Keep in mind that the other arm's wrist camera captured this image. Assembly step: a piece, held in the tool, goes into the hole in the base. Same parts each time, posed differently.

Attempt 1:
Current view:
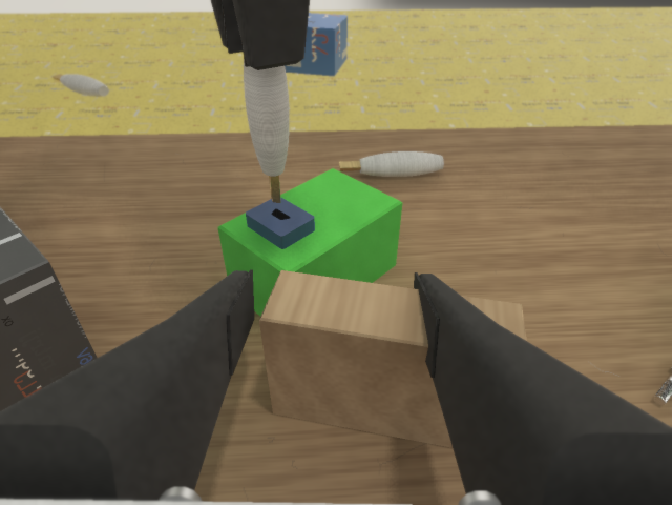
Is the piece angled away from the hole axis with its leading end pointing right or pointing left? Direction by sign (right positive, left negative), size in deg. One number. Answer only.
0
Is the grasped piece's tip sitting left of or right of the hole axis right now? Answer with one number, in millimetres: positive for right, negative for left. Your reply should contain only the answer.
-1
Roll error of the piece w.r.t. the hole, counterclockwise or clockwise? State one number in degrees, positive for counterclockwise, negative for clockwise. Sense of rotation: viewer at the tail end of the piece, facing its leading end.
-32
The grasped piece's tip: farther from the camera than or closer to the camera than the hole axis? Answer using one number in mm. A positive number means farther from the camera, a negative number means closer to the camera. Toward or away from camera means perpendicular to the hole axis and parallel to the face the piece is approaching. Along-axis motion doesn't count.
3
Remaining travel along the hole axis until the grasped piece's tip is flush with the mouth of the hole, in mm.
6 mm

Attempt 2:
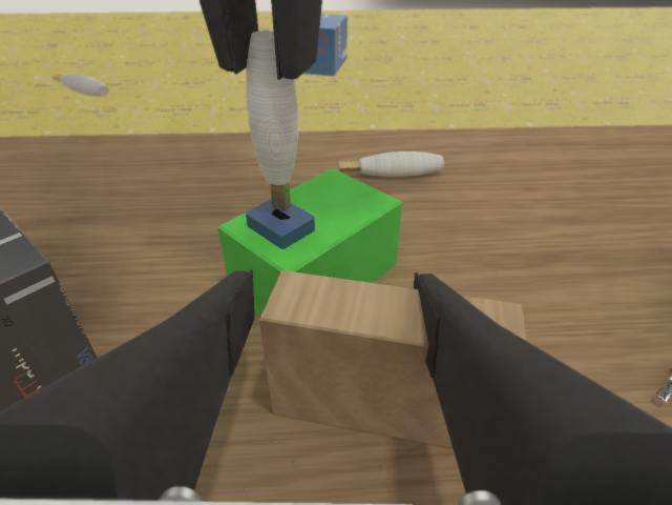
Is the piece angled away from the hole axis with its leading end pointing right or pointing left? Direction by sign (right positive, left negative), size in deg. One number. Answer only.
-1
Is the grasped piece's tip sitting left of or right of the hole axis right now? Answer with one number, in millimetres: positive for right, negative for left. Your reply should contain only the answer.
0
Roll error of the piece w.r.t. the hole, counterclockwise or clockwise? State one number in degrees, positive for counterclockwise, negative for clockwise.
25
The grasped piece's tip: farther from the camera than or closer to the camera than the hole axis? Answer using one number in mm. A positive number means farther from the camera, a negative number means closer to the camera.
2
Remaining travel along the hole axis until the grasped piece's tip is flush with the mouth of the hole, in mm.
2 mm

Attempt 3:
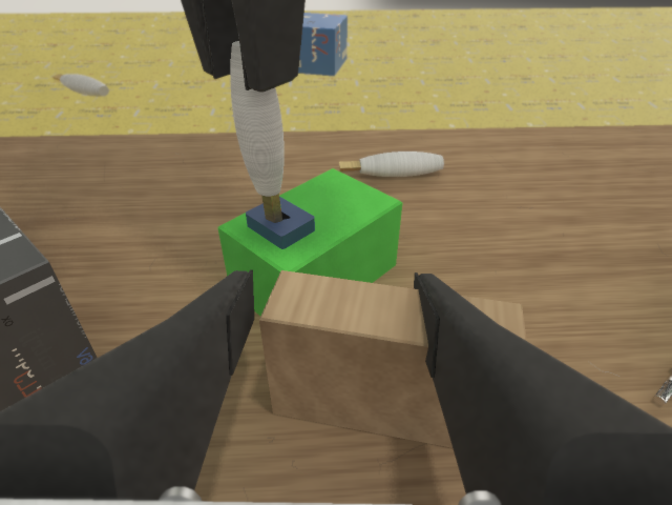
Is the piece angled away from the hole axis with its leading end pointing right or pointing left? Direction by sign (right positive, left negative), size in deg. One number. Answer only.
2
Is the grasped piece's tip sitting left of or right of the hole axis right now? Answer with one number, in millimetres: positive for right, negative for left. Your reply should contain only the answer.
-3
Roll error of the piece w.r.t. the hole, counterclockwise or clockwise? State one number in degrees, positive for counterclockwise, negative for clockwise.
4
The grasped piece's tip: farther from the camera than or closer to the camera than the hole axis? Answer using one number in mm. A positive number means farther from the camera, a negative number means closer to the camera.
-3
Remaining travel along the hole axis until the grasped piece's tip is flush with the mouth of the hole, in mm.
0 mm

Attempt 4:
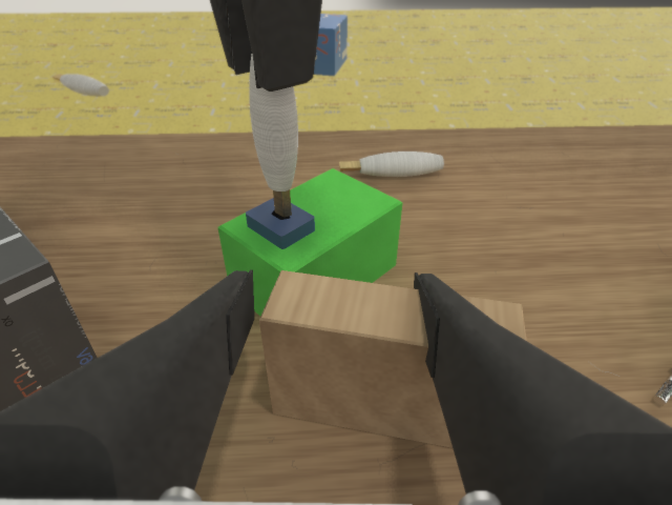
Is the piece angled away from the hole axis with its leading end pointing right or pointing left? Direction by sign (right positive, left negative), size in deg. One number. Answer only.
0
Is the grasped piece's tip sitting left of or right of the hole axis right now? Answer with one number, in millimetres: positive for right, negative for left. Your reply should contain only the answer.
1
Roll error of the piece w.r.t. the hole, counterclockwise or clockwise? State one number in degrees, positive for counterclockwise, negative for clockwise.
2
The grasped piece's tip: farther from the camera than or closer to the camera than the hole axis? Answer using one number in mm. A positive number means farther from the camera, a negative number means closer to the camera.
1
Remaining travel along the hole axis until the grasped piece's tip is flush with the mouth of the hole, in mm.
0 mm

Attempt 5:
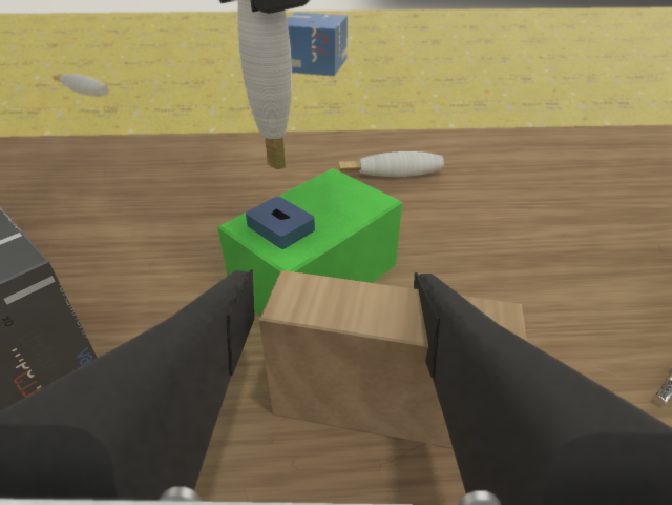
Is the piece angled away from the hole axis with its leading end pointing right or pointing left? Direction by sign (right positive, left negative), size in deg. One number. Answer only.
0
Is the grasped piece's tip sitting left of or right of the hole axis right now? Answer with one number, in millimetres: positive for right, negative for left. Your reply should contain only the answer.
0
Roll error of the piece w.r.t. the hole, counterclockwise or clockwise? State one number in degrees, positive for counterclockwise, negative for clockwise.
0
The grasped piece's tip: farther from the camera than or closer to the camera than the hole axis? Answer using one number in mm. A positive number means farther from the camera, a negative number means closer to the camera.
0
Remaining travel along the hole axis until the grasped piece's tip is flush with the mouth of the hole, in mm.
22 mm

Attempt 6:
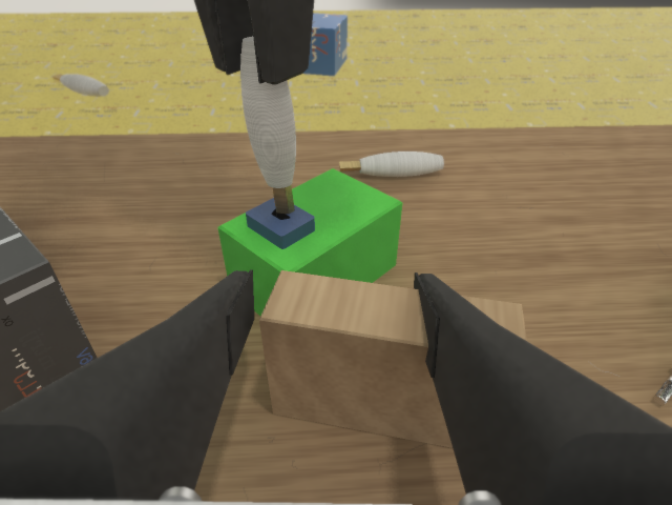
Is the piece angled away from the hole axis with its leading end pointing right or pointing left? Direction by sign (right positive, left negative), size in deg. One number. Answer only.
4
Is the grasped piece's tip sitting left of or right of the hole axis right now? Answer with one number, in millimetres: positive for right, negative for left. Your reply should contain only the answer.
2
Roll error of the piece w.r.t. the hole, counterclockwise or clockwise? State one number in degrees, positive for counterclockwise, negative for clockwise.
25
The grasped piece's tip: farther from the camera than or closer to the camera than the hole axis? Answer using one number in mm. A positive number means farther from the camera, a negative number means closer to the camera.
1
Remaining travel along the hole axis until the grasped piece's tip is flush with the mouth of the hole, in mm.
1 mm

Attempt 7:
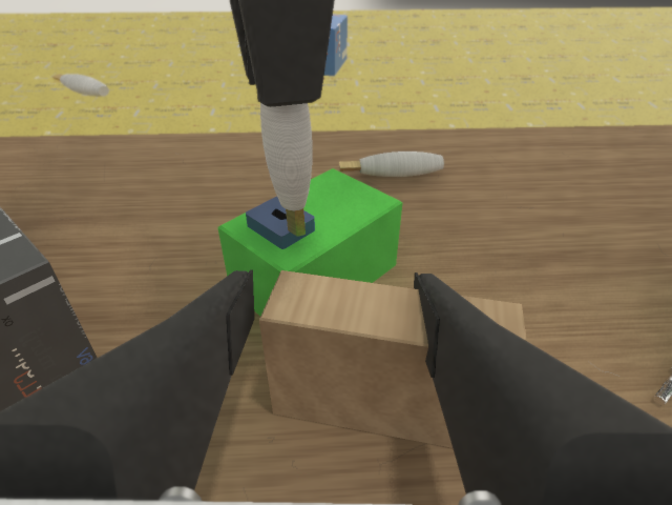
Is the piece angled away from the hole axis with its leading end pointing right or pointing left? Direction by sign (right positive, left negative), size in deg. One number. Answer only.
1
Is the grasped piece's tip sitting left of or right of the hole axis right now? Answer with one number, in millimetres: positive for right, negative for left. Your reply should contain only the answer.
5
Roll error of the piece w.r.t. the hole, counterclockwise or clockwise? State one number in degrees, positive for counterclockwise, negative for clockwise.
0
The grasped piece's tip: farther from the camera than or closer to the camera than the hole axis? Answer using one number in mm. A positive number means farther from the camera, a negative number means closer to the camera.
-12
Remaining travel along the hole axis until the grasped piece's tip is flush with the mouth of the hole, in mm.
0 mm

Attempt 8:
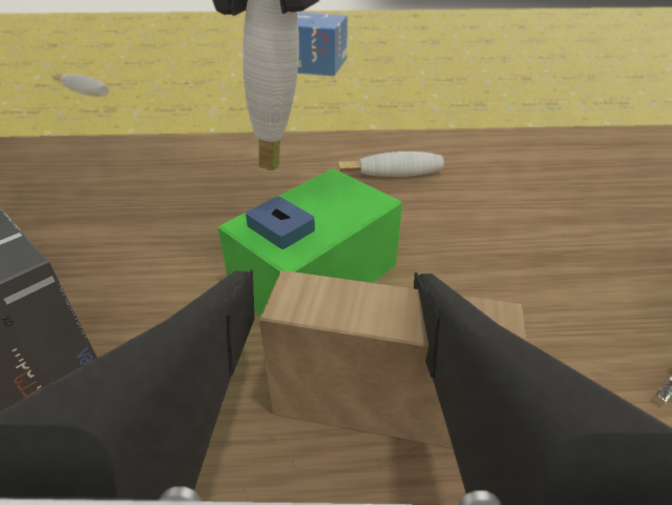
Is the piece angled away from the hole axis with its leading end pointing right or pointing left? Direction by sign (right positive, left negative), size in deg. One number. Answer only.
-7
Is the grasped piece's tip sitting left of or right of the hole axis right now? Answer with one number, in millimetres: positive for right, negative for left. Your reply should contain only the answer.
-3
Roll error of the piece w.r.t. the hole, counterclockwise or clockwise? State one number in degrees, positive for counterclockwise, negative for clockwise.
24
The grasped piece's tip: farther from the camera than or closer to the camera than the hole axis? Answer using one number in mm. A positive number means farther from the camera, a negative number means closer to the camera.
1
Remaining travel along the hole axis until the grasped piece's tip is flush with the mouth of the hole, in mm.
21 mm
